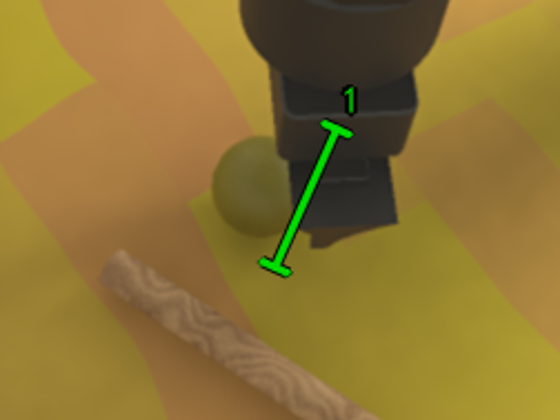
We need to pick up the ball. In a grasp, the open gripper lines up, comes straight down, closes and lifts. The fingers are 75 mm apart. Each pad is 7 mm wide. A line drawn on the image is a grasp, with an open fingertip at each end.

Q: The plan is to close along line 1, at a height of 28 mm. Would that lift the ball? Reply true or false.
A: false
